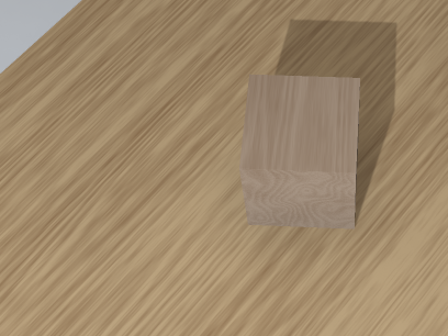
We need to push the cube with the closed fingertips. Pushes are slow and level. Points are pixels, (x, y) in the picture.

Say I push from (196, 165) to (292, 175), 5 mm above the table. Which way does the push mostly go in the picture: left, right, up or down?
right

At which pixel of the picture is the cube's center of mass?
(302, 153)

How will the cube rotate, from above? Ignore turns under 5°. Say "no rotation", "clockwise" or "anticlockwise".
no rotation
